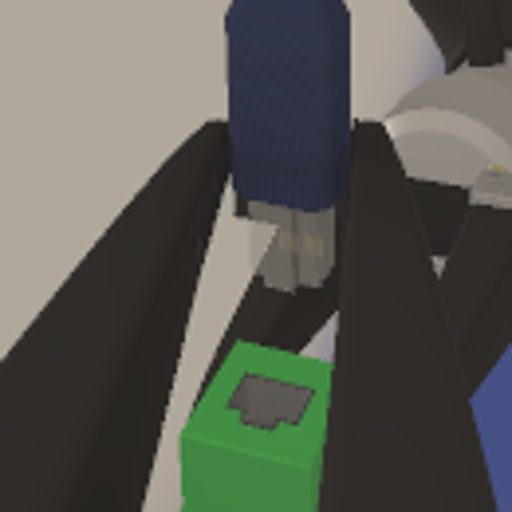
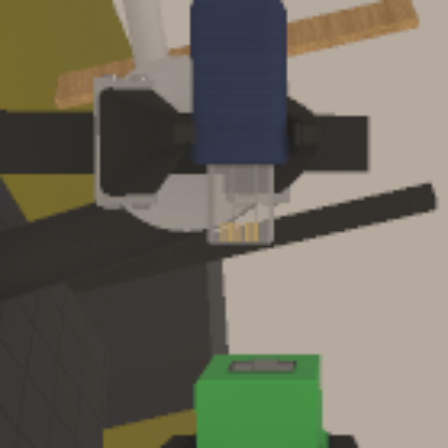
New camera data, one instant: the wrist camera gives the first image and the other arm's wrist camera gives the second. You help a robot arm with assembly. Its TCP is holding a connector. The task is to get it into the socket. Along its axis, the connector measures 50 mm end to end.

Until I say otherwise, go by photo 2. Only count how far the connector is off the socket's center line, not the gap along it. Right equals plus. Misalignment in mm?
-3.9 mm
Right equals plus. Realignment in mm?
3.9 mm
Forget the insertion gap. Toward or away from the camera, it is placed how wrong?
Too much toward the camera
